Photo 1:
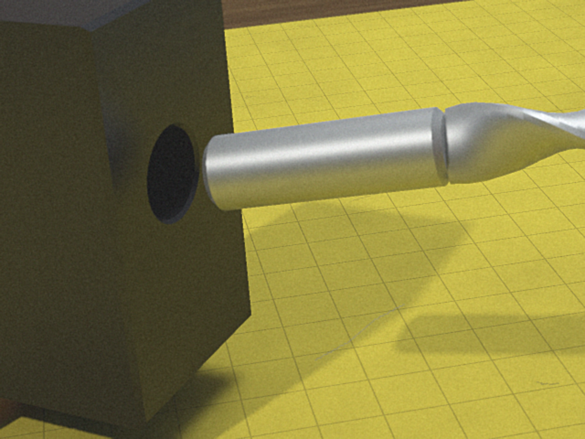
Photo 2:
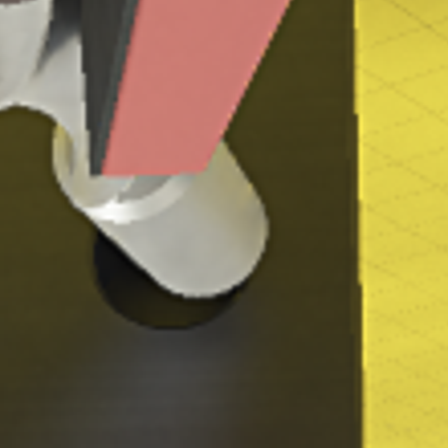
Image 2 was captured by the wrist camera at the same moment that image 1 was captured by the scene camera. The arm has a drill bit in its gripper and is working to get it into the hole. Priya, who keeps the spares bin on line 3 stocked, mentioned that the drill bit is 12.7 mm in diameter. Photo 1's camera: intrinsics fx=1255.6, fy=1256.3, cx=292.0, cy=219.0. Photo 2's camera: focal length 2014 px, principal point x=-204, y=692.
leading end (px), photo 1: x=214, y=174
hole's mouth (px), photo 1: x=174, y=173
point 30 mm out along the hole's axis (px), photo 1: x=330, y=194
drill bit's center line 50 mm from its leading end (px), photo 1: x=510, y=138
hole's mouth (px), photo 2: x=172, y=249
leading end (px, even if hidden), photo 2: x=204, y=235
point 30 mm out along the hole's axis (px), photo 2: x=178, y=131
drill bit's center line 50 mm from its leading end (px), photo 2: x=99, y=110
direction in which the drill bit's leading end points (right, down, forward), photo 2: [0.35, -0.02, 0.94]
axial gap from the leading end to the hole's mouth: 10 mm
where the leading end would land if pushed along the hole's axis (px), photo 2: x=200, y=269
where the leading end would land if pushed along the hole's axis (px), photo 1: x=164, y=167

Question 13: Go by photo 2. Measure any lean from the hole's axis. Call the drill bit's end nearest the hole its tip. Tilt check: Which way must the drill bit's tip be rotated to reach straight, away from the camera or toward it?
The tip must be rotated 10.3° toward the camera.

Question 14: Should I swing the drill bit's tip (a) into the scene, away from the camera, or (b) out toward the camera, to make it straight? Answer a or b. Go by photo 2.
b

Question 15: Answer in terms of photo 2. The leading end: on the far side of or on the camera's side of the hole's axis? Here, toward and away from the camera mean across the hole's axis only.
camera's side

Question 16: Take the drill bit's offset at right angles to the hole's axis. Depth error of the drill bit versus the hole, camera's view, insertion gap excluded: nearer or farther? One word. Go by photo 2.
nearer

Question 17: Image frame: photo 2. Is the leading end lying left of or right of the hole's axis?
right

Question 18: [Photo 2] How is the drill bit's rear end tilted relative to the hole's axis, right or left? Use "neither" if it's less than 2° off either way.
left

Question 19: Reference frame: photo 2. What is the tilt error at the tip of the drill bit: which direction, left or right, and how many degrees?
Right, 10.4°

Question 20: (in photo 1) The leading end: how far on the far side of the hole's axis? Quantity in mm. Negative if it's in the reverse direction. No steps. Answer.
-4
